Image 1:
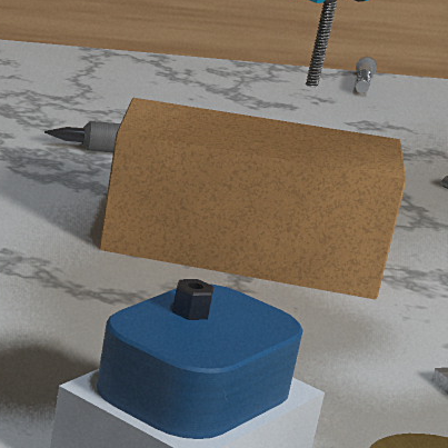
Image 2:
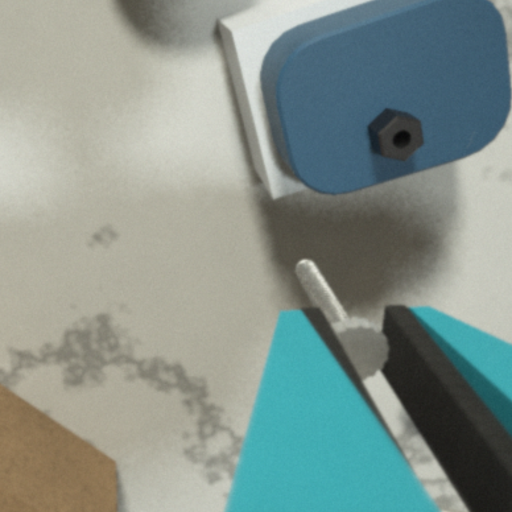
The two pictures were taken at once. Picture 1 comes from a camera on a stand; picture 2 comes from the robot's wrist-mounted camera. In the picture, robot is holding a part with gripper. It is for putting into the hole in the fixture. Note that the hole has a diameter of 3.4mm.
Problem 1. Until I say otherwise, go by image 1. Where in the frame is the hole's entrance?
[195, 285]
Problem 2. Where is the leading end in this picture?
[311, 85]
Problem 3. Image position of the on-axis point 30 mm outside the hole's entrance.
[218, 159]
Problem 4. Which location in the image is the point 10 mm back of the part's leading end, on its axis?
[321, 42]
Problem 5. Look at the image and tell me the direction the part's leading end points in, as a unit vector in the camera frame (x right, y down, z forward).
[-0.09, 0.90, 0.43]
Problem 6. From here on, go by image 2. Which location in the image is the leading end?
[305, 269]
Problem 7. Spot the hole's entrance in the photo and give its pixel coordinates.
[401, 139]
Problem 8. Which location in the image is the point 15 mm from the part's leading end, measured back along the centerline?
[335, 319]
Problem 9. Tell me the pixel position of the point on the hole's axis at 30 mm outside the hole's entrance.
[473, 191]
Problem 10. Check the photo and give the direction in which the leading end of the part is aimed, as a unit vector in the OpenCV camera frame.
[0.00, -0.42, 0.91]
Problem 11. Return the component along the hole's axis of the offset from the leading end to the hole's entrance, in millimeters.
42.9
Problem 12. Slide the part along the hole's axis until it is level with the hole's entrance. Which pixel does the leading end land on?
[250, 174]
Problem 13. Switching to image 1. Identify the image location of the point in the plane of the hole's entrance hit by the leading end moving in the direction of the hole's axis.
[275, 260]
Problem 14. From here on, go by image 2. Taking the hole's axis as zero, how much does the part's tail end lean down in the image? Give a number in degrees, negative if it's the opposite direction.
-1
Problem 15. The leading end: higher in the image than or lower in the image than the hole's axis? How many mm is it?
6.7 mm lower
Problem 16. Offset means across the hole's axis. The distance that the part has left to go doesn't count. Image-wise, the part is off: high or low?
Low
